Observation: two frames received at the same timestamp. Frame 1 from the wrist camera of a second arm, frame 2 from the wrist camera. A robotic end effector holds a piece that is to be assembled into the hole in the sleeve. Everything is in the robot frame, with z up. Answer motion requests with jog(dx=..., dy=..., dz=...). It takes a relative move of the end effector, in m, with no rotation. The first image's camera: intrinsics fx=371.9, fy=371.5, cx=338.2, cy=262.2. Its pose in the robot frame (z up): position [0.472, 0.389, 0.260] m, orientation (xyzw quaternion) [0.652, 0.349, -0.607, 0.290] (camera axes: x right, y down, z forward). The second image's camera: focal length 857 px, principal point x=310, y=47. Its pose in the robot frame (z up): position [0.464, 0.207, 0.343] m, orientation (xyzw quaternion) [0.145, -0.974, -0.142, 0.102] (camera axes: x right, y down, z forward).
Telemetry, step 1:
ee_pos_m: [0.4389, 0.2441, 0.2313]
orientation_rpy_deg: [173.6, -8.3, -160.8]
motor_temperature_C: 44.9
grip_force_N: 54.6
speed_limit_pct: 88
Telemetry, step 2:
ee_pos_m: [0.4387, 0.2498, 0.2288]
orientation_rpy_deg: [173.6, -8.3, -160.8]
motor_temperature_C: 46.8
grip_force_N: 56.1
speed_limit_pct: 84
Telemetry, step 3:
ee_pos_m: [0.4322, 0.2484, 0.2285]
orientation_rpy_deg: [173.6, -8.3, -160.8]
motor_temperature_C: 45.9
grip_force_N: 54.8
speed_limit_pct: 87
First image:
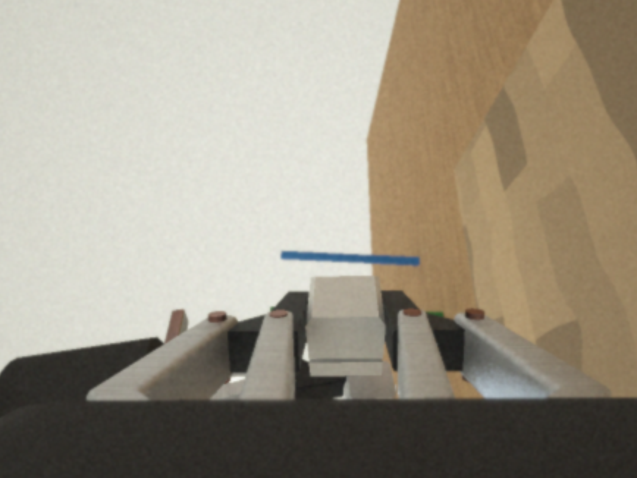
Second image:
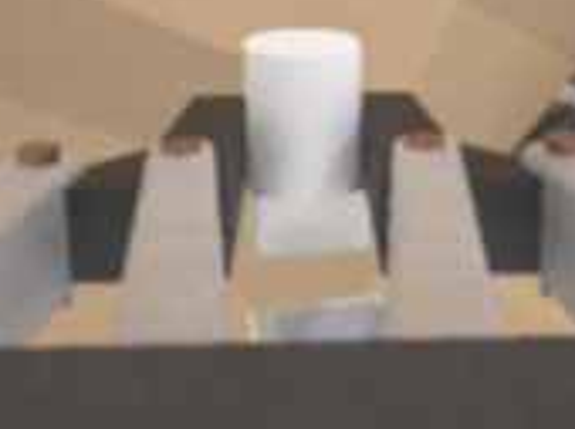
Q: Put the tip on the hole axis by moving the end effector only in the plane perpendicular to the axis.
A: jog(dx=-0.0030, dy=-0.0020, dz=0.0084)
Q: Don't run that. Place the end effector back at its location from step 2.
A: jog(dx=0.0065, dy=0.0014, dz=0.0003)
